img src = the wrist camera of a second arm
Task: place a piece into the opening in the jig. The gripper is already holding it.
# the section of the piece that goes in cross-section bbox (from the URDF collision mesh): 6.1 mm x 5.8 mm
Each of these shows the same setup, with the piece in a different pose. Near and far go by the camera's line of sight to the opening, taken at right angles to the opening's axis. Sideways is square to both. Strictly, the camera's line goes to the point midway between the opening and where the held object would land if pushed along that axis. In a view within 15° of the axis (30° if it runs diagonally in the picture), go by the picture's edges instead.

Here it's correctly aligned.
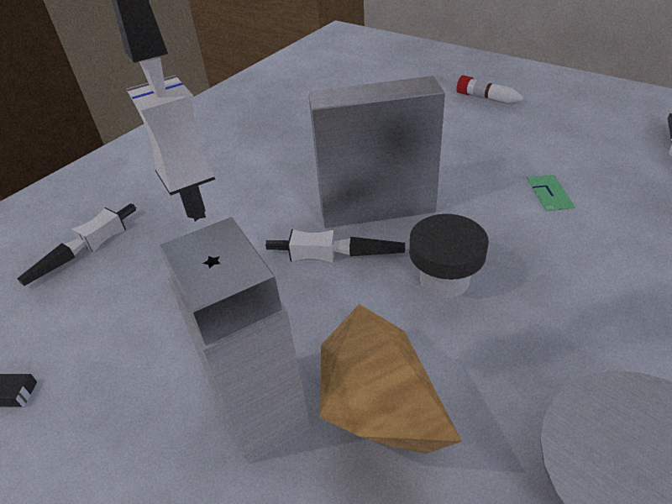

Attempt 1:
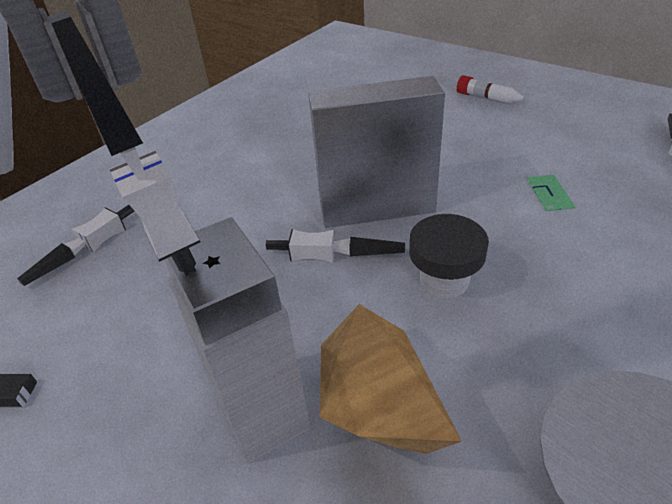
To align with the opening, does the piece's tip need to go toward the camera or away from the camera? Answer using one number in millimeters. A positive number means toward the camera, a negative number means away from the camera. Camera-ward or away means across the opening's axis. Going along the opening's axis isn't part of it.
-1.1
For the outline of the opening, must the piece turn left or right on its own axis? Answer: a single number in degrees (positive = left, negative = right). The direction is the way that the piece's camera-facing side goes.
-1
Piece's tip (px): (189, 269)
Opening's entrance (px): (212, 261)
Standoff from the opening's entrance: 0.8 mm

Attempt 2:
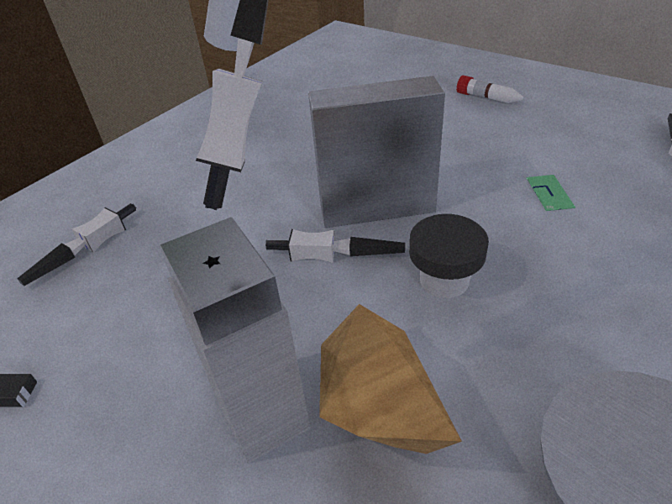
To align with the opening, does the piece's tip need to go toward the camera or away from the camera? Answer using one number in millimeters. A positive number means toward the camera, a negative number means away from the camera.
3.3
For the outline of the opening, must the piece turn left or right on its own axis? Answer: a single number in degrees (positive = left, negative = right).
-28
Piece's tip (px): (211, 207)
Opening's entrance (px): (212, 261)
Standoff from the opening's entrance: 19.7 mm

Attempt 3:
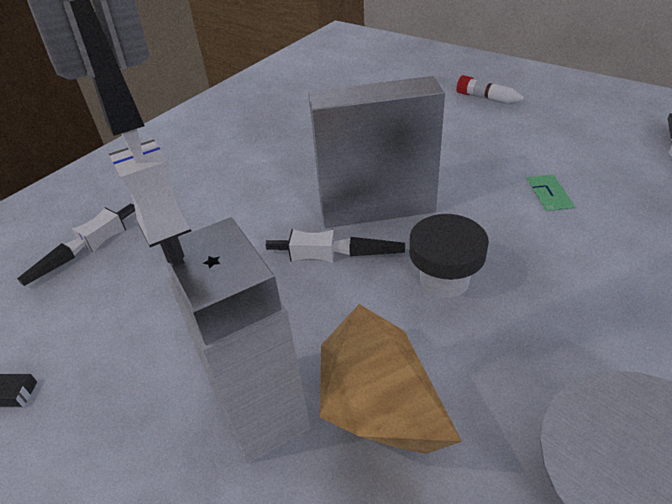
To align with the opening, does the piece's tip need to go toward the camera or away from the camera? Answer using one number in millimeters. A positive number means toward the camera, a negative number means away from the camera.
4.9
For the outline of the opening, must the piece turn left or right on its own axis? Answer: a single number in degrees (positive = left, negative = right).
0
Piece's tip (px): (177, 261)
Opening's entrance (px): (212, 261)
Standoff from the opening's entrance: 0.8 mm

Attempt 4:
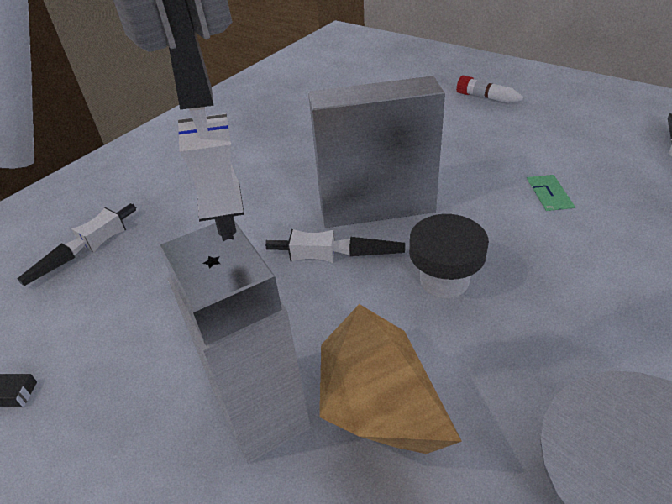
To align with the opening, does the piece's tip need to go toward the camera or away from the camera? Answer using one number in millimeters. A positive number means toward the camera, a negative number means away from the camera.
1.1
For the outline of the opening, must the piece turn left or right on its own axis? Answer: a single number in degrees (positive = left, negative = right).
-18
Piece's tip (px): (227, 235)
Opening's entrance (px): (212, 261)
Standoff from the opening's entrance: 8.4 mm

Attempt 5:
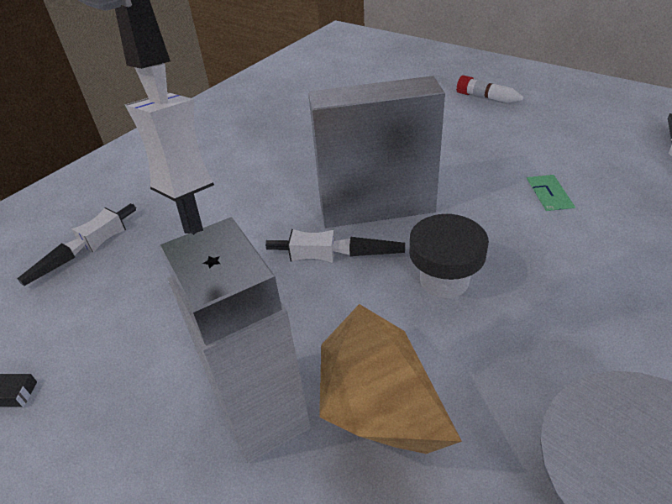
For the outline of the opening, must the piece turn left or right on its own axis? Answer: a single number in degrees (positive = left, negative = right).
15
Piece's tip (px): (194, 230)
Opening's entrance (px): (212, 261)
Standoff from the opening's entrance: 14.7 mm

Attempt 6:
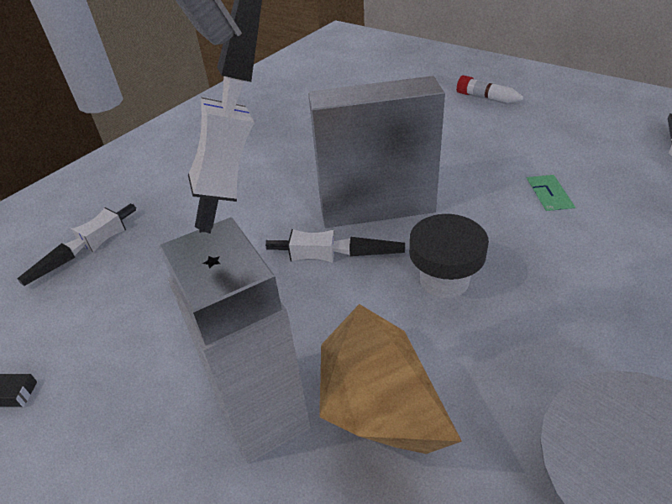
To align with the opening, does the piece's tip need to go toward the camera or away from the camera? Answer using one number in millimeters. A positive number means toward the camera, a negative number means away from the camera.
4.4
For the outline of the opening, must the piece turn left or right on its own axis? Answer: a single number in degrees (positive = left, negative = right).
-13
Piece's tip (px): (203, 229)
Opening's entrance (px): (212, 261)
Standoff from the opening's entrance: 10.9 mm

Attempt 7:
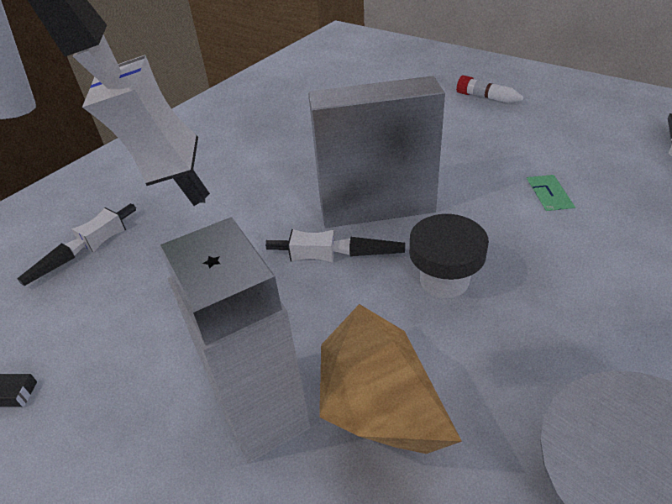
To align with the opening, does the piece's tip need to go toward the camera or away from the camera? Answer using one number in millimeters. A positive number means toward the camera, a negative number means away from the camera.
-6.1
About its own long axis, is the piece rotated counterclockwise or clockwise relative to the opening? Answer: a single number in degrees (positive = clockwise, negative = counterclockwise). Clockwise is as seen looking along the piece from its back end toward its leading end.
28
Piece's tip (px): (200, 198)
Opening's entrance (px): (212, 261)
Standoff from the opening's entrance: 30.3 mm
